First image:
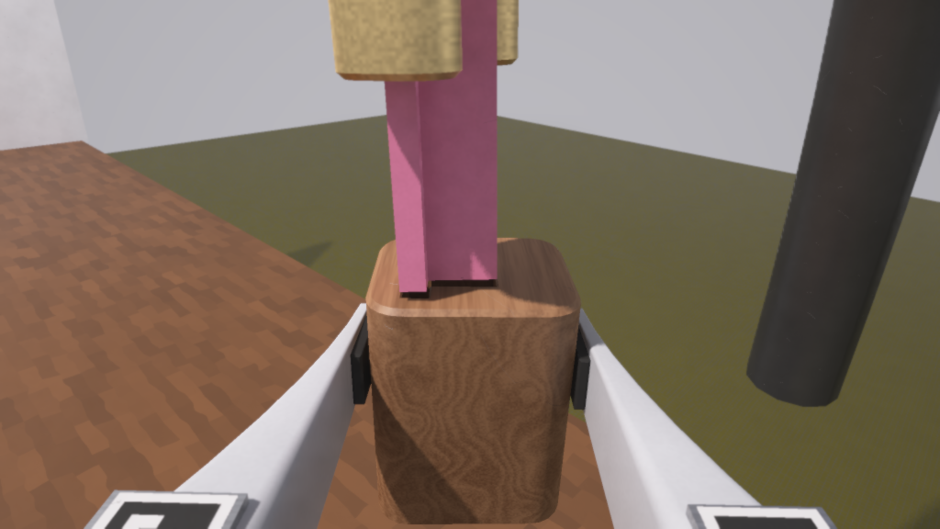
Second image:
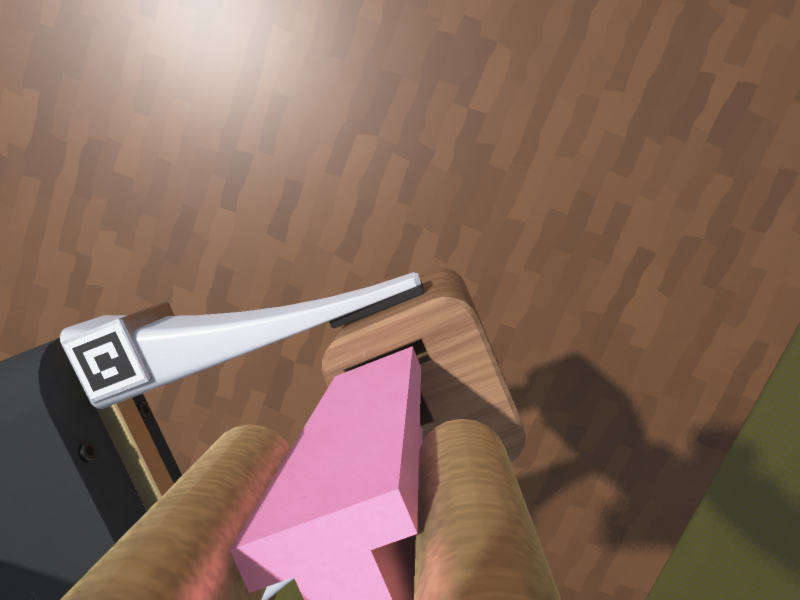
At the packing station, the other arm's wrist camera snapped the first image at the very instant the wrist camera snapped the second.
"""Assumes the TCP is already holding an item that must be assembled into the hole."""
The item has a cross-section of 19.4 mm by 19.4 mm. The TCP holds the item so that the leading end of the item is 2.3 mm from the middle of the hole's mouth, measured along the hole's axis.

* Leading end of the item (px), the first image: [450, 271]
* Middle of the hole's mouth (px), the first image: [450, 276]
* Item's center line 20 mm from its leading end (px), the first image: [447, 179]
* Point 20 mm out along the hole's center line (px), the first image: [451, 188]
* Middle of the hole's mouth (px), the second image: [399, 392]
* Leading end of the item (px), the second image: [389, 399]
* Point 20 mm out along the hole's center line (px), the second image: [393, 426]
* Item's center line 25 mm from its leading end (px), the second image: [380, 441]
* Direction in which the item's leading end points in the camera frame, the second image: [0.04, -0.13, 0.99]
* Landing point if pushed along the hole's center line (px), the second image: [390, 395]
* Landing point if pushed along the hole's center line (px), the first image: [450, 281]
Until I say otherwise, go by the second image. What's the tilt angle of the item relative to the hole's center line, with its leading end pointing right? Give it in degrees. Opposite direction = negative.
0
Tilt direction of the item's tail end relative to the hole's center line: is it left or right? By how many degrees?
0°
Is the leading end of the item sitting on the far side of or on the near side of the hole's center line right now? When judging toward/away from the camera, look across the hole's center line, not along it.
Far side
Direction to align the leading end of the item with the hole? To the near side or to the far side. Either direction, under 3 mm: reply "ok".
ok
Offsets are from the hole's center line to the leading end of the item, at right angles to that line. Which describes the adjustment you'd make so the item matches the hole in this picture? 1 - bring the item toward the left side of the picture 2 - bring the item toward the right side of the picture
2
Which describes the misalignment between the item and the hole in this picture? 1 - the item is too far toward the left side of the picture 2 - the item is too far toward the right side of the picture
1
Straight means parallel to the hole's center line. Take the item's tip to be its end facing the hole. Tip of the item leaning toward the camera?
No
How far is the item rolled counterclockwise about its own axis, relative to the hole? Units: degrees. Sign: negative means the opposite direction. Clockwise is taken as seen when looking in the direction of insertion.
-1
